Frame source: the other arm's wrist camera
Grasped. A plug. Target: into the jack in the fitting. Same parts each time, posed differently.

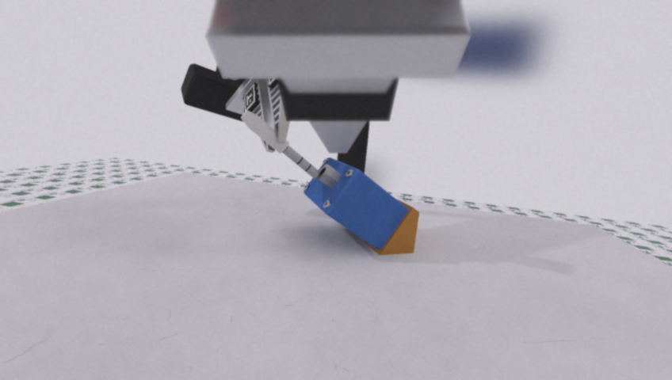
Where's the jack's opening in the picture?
(322, 171)

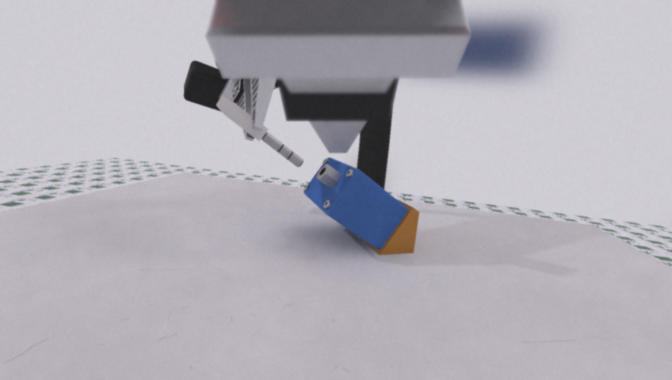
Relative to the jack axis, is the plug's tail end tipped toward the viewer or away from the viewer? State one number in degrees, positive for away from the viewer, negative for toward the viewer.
+7
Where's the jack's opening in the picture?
(322, 171)

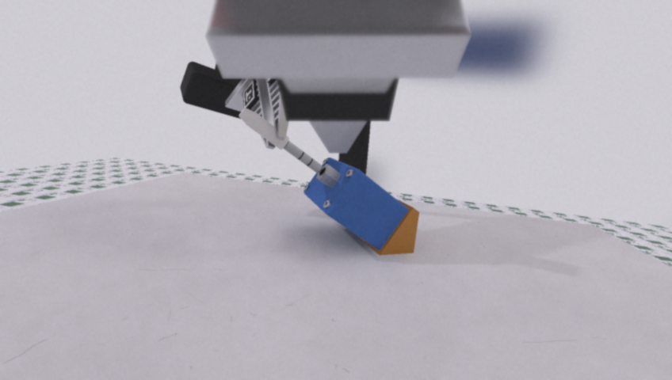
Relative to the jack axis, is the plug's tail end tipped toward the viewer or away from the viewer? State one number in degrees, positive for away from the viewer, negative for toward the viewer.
0
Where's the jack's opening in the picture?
(322, 171)

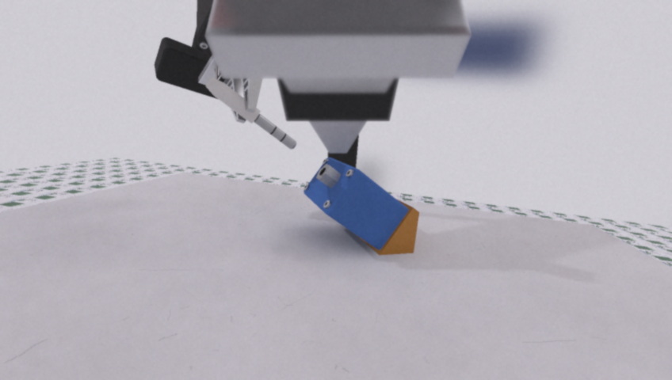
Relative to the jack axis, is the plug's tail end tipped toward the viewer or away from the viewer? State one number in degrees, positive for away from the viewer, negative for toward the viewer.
0
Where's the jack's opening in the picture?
(322, 171)

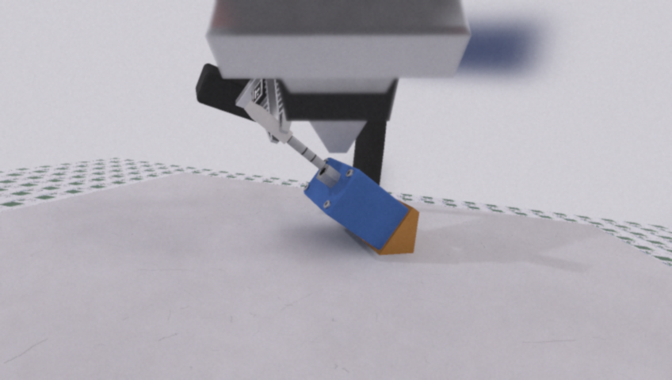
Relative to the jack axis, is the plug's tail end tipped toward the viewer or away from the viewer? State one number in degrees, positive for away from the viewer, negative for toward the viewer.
+5
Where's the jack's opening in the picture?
(322, 171)
